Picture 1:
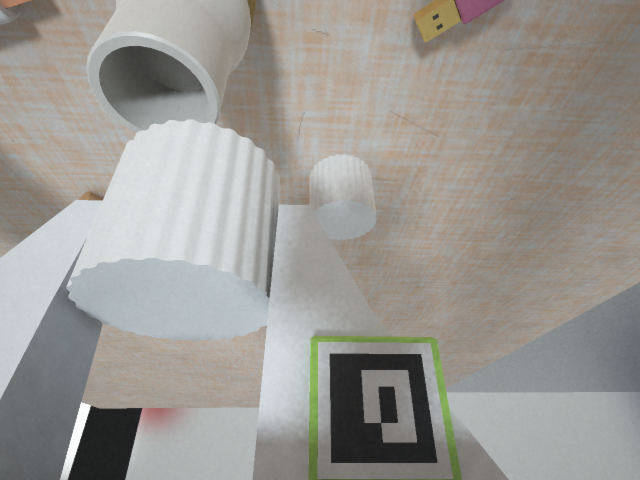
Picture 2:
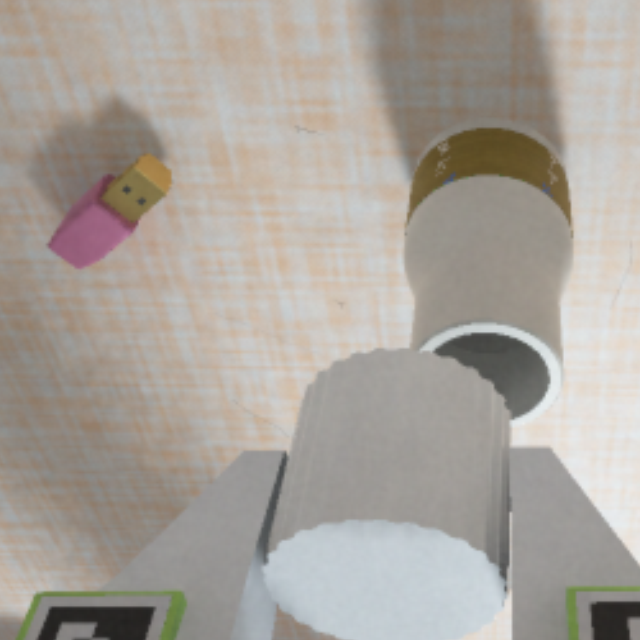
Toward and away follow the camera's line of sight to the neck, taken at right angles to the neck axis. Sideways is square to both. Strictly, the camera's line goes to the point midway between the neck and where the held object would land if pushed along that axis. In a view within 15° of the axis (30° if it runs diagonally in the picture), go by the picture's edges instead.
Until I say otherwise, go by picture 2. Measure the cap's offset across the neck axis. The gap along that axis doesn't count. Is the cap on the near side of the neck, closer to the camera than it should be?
Yes
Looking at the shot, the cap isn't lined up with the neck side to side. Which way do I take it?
Right
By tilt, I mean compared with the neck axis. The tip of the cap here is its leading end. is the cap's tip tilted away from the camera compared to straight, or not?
no
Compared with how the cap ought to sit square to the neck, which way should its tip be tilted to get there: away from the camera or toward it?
Away from the camera
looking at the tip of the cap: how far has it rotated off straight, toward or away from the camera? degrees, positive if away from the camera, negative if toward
-2°
